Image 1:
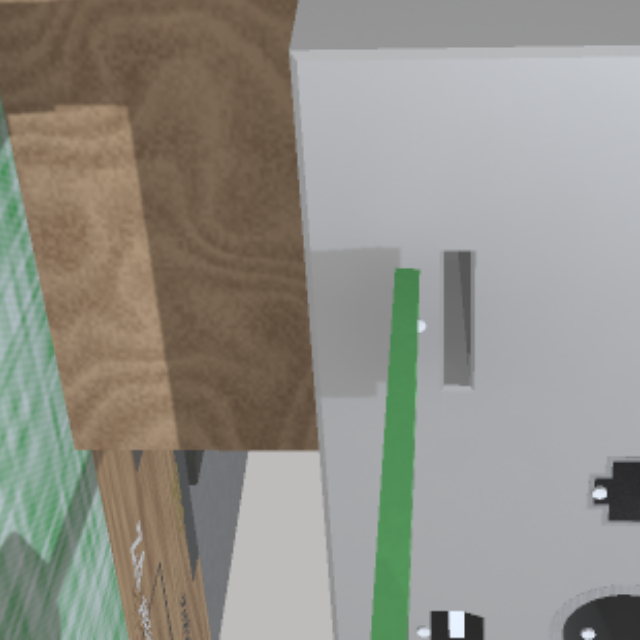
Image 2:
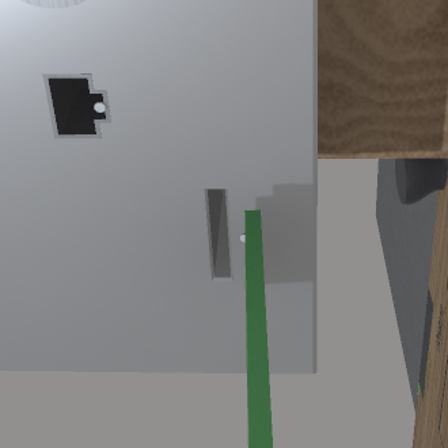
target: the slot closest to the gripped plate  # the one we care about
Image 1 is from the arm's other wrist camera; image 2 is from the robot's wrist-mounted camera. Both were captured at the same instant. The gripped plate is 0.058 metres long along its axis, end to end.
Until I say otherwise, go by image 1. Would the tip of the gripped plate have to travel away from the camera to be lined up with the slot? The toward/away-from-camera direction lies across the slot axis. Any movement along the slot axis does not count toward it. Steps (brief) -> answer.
Image 1: tip at [406, 335], slot at [457, 323]
Image 2: tip at [252, 255], slot at [219, 236]
Let g be the gap along the axis, d the offset away from image 1's camera, and s the offset to the right in image 1
s ≈ -6.4 mm
In image 1 it looks 1.0 mm out along the axis: 0.72 g + 0.69 d + 0.02 s = 1.0
In image 2 it looks 2.7 mm out along the axis: 0.72 g - 0.69 d + 0.11 s = 2.7
Solving: g = 3.1 mm, d = -1.6 mm
Answer: yes

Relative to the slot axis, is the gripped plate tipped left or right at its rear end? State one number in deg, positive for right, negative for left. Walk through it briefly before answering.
Tip at [406, 335]
30 mm back along its center line: [393, 593]
If it were straight, that would be at [410, 589]
The difference has a component of 17.2 px left
At about 10.57 px/mm, that's 17.2 / 10.57 = 1.6 mm
Its rear end leans asin(1.6 / 30) = 3° that way, so its tip points right
Answer: -3

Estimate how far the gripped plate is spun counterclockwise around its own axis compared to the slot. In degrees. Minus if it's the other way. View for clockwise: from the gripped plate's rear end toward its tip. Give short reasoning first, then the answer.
Across its tip, its midline runs from [394, 334] to [418, 336]
Matched to the slot, that would run from [394, 334] to [418, 335]
So it's rolled about 2° clockwise
Answer: -2

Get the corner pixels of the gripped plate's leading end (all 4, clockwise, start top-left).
[395, 266], [419, 268], [416, 399], [393, 397]

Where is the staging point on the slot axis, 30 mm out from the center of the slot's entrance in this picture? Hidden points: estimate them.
[476, 565]

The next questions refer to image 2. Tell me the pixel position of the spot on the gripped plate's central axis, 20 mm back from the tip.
[256, 355]

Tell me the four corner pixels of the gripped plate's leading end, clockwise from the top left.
[244, 209], [260, 209], [260, 298], [245, 299]

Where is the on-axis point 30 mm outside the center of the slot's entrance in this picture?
[204, 394]

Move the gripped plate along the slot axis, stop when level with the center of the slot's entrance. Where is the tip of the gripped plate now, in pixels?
[253, 242]

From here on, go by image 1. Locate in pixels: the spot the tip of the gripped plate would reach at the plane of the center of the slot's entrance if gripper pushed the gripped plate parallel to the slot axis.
[405, 315]
